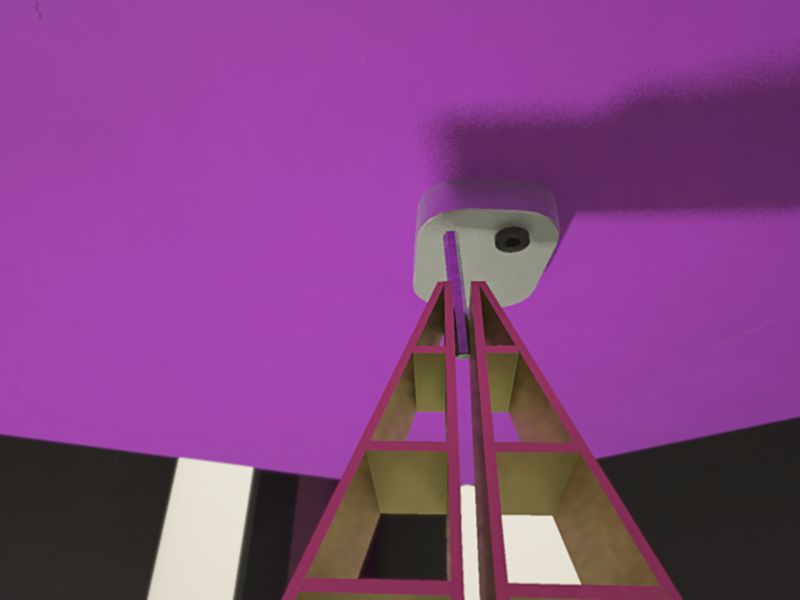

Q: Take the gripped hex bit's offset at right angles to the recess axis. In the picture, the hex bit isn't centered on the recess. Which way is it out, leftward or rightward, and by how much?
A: Leftward, 15 mm

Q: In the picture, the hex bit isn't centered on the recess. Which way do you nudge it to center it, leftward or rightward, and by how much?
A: Rightward, 15 mm

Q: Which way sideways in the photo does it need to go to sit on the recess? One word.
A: right

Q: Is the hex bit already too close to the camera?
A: Yes

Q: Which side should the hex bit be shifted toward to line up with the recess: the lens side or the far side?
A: the far side

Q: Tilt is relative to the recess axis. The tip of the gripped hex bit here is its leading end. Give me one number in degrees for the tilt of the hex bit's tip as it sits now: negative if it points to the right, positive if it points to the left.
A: +4°

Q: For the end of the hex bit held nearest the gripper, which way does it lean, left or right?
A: right

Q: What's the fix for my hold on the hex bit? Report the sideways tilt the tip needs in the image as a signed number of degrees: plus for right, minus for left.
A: 4°
